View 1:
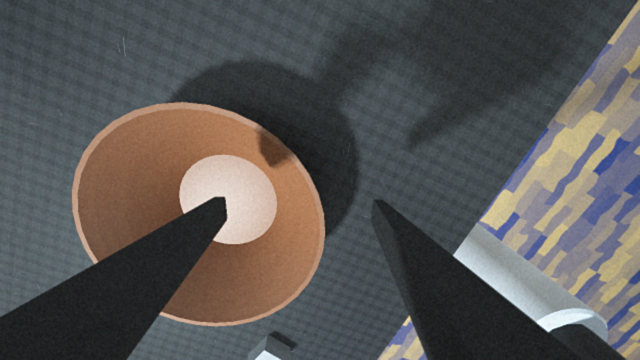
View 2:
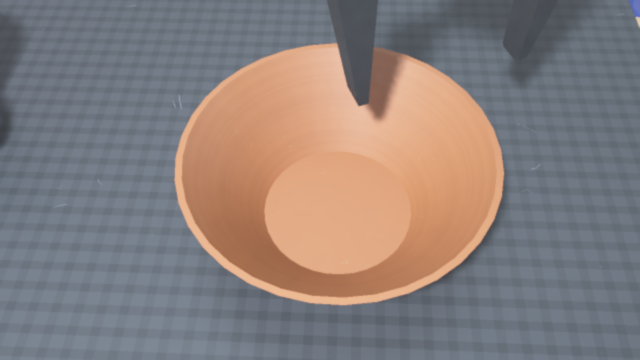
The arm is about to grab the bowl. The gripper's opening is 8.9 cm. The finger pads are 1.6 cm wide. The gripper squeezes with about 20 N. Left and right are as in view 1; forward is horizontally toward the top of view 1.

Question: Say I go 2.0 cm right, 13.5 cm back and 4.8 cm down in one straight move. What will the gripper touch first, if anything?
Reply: The bowl
